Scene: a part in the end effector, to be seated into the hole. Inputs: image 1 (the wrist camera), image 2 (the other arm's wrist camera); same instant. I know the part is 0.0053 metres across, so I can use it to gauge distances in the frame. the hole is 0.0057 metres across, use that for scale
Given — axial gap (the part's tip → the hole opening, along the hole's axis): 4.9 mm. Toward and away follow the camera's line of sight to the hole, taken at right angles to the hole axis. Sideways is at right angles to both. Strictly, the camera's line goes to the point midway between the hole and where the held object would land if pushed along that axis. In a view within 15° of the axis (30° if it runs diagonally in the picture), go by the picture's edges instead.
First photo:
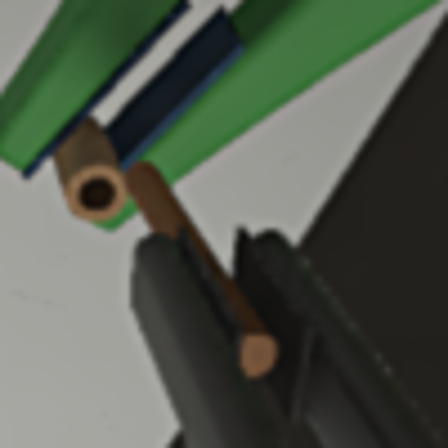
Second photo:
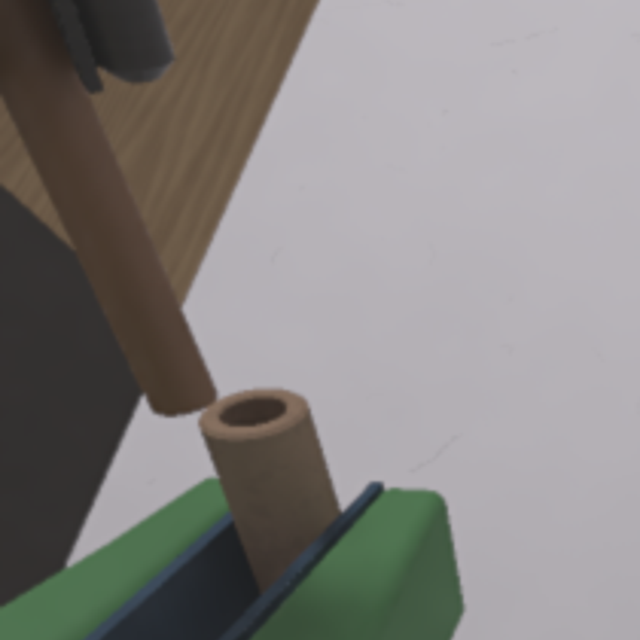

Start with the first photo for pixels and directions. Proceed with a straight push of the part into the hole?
Not yet. Swing the part's back end 3° to the left, pivoting on its tip. Shift the part 6.7 mm to the left and 2.1 mm further from the camera. Then guide it straight in.
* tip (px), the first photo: [141, 177]
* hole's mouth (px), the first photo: [97, 194]
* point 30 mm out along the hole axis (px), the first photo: [136, 296]
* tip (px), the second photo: [185, 400]
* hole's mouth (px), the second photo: [253, 410]
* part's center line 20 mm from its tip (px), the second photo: [84, 179]
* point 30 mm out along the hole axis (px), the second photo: [142, 85]
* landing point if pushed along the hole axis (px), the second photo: [202, 448]
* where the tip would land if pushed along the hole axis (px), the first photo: [134, 163]
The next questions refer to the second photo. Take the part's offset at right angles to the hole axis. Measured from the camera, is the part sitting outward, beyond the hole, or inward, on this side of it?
Inward
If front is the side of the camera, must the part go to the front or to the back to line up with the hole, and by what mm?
To the back, 5.1 mm.
